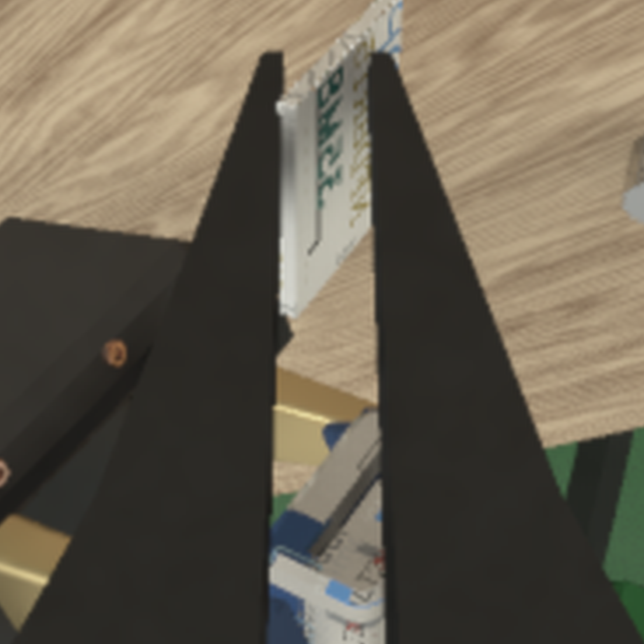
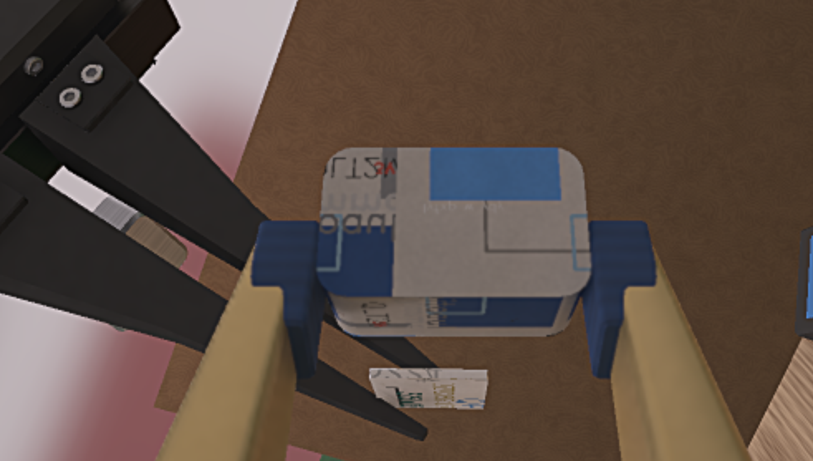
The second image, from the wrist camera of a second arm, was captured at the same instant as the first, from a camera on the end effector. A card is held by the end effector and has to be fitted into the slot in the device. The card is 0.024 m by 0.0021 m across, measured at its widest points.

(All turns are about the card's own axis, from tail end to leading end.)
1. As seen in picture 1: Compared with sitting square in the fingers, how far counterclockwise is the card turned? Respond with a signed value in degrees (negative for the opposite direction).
-30

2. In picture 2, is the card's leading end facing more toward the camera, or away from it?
toward

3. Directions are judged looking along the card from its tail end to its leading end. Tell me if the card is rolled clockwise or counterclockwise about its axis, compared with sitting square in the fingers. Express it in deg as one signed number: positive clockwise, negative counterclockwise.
30

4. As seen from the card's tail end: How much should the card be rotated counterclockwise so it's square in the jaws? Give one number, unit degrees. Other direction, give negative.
30

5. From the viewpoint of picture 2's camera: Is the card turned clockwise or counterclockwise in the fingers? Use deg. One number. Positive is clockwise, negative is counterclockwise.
-30
